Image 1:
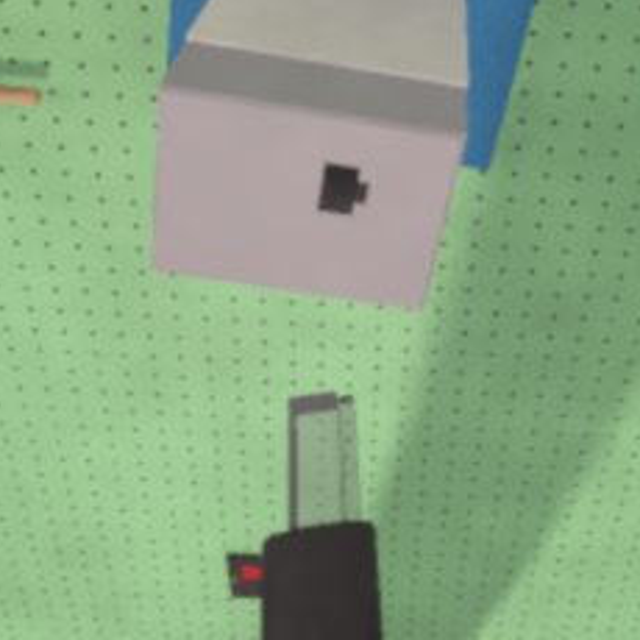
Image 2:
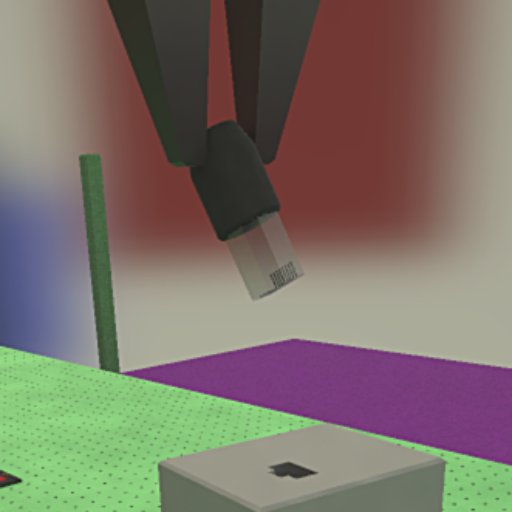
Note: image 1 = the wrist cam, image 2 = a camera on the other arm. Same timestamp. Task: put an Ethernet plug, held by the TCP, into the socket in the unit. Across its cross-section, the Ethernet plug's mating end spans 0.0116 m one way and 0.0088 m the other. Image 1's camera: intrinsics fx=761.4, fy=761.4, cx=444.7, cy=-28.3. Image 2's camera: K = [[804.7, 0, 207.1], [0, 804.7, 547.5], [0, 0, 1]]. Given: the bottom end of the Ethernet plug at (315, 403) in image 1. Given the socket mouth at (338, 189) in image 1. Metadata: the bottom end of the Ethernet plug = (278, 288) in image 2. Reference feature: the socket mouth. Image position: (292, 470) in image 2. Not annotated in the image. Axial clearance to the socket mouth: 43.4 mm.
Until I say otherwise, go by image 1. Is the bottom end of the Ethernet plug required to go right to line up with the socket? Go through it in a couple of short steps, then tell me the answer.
Tip at (315, 403), socket at (338, 189)
Gap along the axis ≈ 43.4 mm
Pushed straight in, it lands at (351, 198)
Its miss has a component of 14.2 px right
Scale that way ≈ 5.14 px/mm
Offset = 14.2 / 5.14 = 2.8 mm
Final answer: no

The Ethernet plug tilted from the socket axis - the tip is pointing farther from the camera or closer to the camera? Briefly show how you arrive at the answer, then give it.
If it were straight, the Ethernet plug would be seen about 54° from end-on
It's seen about 77° from end-on
Its rear end leans 77 - 54 = 23° farther from the camera, so its tip points closer to the camera
Final answer: closer

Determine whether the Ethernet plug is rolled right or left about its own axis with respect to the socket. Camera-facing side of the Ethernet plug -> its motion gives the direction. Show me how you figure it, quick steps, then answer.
Across its tip, its midline runs from (284, 408) to (346, 399)
Matched to the socket, that would run from (284, 406) to (346, 400)
So it's rolled about 11° left
Final answer: left

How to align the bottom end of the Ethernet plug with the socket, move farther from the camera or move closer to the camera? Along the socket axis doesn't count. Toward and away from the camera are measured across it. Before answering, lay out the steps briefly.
Image 1: tip at (315, 403), socket at (338, 189)
Image 2: tip at (278, 288), socket at (292, 470)
Let g be the gap along the axis, d the offset away from image 1's camera, and s the offset to the right in image 1
s ≈ 2.8 mm
In image 1 it looks 29.5 mm out along the axis: 0.65 g + 0.76 d - 0.01 s = 29.5
In image 2 it looks 41.1 mm out along the axis: 0.95 g + 0.25 d - 0.19 s = 41.1
Solving: g = 43.4 mm, d = 1.8 mm
Final answer: closer

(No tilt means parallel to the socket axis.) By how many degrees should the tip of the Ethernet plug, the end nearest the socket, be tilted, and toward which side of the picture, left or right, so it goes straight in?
13° to the right

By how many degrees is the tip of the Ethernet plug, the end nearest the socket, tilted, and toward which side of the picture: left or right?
13° to the left
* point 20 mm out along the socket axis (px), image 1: (322, 268)
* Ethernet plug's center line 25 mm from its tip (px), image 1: (322, 631)
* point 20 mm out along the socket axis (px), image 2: (292, 390)
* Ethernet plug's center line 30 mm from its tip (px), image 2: (221, 160)
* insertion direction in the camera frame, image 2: [0.05, 0.91, 0.40]
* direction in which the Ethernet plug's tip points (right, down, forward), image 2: [0.43, 0.89, 0.17]
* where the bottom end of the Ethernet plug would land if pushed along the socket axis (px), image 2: (280, 470)
